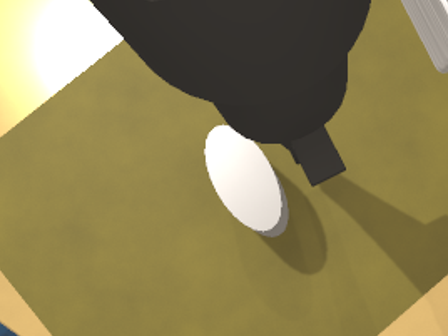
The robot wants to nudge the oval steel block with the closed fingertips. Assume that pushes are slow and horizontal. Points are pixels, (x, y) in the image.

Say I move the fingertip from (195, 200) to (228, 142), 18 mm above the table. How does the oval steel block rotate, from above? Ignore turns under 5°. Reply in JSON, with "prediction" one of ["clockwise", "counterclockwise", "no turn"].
{"prediction": "clockwise"}
